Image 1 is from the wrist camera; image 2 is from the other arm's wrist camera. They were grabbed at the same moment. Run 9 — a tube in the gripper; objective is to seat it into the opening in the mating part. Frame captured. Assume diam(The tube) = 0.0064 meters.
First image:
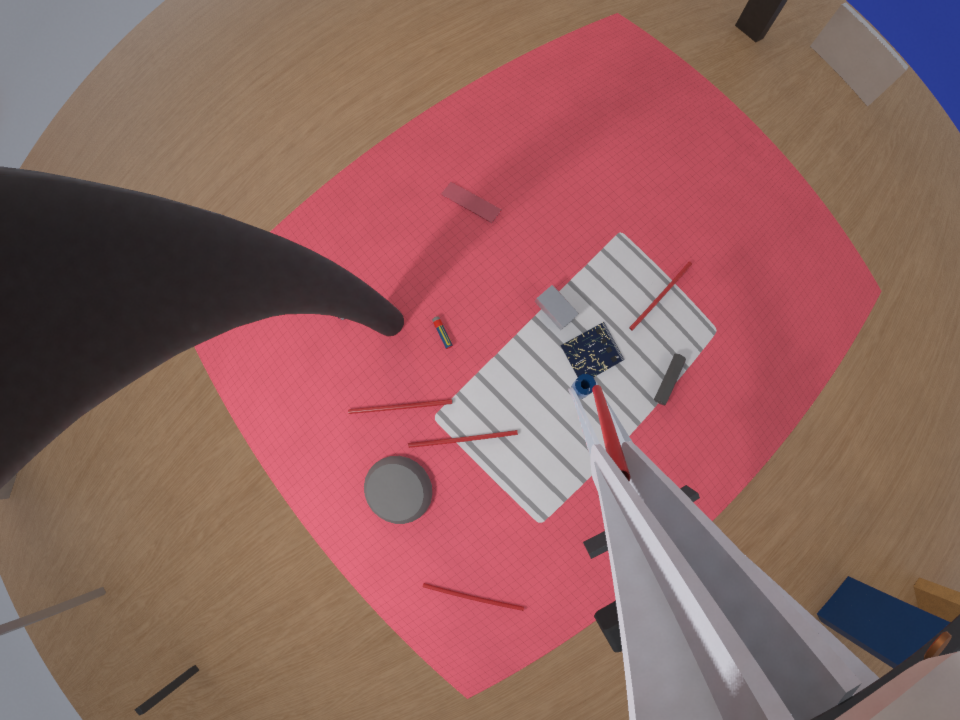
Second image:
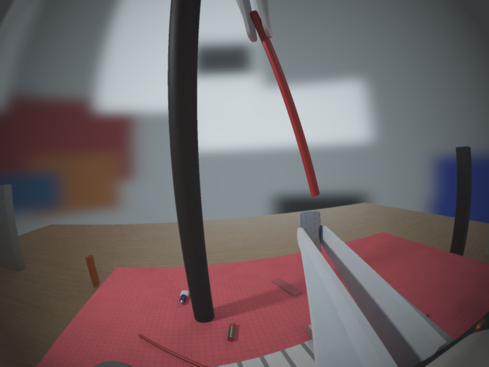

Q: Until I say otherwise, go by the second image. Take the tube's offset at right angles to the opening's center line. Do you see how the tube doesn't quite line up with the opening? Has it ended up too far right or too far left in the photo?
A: It's ended up too far right.
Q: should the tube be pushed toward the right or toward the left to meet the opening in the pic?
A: toward the left
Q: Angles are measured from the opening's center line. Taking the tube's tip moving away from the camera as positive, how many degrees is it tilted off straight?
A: 17.3°
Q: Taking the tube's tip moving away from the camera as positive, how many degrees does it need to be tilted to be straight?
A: -17.3°
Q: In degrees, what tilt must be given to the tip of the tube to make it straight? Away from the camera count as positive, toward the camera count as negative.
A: -17.3°
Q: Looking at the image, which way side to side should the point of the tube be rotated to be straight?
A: Left
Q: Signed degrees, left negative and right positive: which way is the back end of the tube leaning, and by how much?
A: -9.0°
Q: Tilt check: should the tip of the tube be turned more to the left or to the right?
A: left
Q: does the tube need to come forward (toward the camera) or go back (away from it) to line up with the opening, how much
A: back, 6 mm
